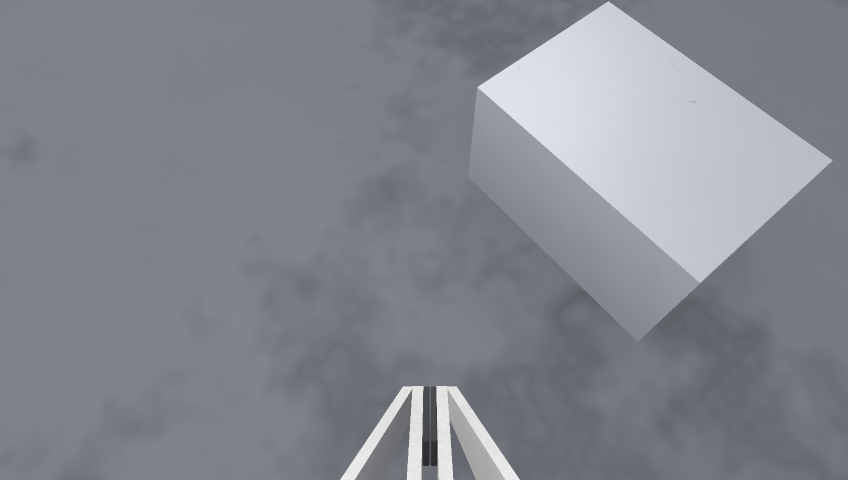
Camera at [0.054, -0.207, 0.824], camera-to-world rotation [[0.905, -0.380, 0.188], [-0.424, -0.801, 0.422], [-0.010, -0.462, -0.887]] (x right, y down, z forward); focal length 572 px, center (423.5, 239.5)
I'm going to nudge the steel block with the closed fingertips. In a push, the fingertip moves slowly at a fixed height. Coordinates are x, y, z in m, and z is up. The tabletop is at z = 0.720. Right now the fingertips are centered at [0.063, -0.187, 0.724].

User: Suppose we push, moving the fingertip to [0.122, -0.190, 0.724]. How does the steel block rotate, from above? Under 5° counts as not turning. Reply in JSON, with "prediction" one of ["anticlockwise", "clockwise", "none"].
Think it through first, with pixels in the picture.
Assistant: The push goes from [429, 398] to [715, 274].
In the picture, it goes mostly right.
The center of mass is at [622, 169]. Projected to the push's height, it's at [609, 196].
The push's line passes below the center of mass.
Pushing right, below the center of mass, turns it counterclockwise.
Answer: {"prediction": "anticlockwise"}

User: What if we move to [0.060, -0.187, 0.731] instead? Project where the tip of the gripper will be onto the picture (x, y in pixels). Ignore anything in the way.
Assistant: [412, 398]
